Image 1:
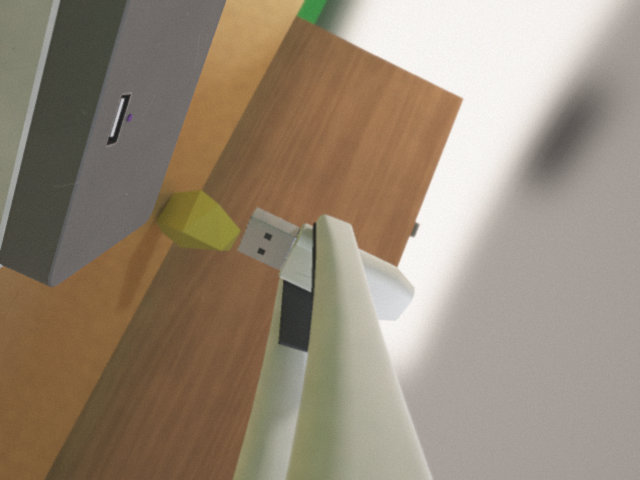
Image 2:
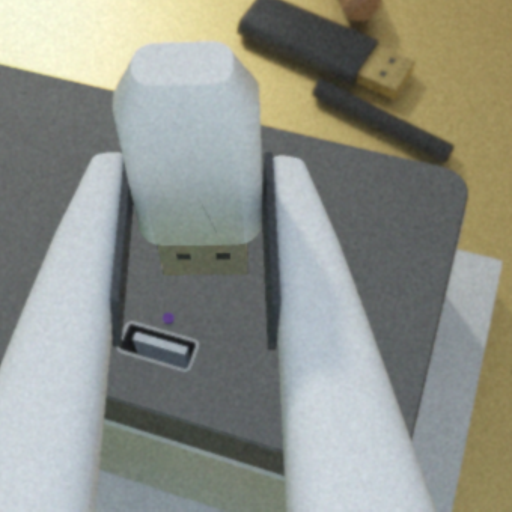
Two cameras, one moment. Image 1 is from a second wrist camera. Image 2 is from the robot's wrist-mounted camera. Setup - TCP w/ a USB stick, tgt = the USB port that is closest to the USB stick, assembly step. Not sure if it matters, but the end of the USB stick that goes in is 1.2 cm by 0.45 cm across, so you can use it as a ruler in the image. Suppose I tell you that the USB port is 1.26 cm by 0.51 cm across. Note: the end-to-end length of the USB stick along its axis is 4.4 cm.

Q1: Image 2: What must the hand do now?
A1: Roll the USB stick 18° clockwise, as seen from its tail end. Move the USB stick 10.0 mm to the left and 5.7 mm further from the camera. Then guide it straight in.

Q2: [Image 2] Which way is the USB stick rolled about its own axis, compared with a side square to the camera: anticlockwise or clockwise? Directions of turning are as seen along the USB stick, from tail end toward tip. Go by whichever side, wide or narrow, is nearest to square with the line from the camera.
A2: clockwise

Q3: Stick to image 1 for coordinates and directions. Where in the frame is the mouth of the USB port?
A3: (118, 119)

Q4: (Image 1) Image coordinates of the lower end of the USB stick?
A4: (246, 228)

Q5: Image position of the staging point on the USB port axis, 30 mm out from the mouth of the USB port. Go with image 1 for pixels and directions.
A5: (235, 174)

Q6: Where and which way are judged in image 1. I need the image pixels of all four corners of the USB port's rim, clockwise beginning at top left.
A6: (121, 95), (131, 93), (116, 142), (105, 145)

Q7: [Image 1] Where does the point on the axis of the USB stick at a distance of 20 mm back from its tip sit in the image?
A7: (319, 263)

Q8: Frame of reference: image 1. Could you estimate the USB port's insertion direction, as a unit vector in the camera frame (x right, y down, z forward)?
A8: [-0.90, -0.42, -0.05]

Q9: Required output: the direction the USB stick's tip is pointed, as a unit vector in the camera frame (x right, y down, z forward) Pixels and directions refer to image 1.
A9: [-0.90, -0.43, -0.06]

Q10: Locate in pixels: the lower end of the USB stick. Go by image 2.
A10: (206, 261)

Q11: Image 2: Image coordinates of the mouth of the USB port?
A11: (157, 346)

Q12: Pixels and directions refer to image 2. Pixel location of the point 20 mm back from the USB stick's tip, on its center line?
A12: (196, 185)

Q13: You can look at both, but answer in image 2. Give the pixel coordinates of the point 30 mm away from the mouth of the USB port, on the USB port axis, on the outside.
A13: (135, 266)

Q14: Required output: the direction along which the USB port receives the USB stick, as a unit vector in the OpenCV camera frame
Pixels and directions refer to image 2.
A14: [0.07, 0.55, 0.83]

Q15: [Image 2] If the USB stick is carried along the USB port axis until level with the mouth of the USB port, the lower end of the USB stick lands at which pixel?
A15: (221, 363)

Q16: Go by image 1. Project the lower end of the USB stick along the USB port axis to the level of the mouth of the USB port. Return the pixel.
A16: (105, 163)

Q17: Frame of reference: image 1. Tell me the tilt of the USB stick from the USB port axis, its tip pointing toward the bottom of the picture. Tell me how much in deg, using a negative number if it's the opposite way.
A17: -1

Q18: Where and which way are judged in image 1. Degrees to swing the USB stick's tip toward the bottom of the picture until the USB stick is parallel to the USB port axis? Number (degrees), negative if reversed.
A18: 1
